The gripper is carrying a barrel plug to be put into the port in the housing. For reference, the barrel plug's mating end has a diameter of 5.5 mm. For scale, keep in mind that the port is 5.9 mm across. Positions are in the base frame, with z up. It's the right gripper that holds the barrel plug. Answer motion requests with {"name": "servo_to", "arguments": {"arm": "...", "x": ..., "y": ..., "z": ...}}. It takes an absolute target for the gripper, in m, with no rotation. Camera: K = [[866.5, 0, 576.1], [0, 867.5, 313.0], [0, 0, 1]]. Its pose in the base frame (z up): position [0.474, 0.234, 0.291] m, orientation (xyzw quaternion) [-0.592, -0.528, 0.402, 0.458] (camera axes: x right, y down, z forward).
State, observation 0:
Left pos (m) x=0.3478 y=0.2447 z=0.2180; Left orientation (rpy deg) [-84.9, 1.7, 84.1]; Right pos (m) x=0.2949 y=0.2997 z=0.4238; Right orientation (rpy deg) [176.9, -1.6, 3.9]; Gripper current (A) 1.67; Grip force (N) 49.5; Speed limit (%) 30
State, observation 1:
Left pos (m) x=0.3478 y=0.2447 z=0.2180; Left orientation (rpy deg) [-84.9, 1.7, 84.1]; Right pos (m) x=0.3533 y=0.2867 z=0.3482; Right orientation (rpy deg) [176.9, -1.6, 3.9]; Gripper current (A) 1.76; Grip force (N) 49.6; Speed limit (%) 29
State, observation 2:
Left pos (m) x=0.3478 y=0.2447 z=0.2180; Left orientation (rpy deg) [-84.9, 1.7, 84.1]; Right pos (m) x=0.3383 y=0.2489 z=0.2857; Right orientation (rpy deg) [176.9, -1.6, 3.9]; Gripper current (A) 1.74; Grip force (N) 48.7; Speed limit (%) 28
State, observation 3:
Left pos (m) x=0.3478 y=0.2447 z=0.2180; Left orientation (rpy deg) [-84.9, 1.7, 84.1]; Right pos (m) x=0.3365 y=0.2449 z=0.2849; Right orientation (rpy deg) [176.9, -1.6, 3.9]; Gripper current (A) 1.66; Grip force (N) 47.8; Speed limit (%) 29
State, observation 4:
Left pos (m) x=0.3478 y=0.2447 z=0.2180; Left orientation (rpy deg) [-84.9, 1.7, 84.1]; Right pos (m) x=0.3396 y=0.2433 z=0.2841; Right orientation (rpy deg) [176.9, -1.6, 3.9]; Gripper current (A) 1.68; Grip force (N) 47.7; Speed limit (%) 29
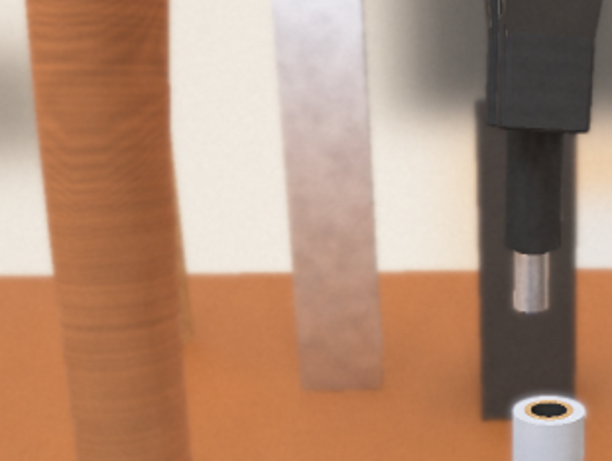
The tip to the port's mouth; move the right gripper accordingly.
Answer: {"name": "servo_to", "arguments": {"arm": "right", "x": 0.3476, "y": 0.2456, "z": 0.2701}}
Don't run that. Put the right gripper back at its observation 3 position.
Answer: {"name": "servo_to", "arguments": {"arm": "right", "x": 0.3365, "y": 0.2449, "z": 0.2849}}
